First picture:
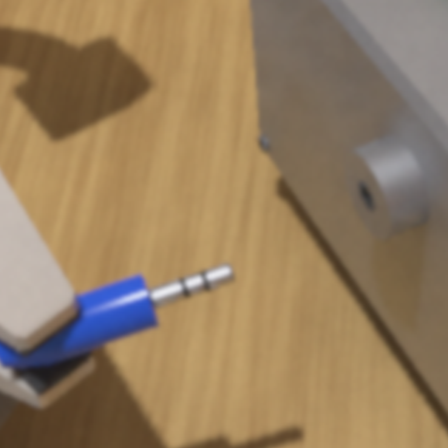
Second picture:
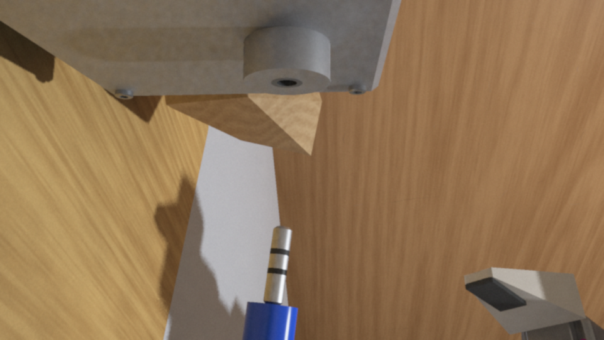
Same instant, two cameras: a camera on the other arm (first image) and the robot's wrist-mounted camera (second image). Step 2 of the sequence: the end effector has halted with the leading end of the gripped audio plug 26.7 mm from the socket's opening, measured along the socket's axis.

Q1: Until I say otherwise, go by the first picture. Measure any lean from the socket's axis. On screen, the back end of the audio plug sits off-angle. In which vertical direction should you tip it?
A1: Down
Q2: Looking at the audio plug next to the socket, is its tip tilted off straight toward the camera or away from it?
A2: Its tip is tilted off toward the camera.
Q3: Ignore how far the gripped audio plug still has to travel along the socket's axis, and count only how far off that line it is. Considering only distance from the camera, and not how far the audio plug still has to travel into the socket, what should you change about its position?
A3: Move it farther from the camera
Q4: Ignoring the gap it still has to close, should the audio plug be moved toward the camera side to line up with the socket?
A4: No
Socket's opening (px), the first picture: (366, 196)
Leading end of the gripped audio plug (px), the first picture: (233, 271)
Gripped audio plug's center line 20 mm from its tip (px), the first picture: (115, 311)
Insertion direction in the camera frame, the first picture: [0.88, -0.38, 0.29]
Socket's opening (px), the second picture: (286, 82)
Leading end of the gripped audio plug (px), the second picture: (283, 227)
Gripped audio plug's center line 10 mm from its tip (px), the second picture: (275, 282)
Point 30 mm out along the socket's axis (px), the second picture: (286, 245)
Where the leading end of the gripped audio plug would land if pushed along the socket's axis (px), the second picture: (283, 87)
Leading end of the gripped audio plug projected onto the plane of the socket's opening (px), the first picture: (375, 211)
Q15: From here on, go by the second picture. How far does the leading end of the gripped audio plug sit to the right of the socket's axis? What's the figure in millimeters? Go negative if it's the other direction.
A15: -0.6
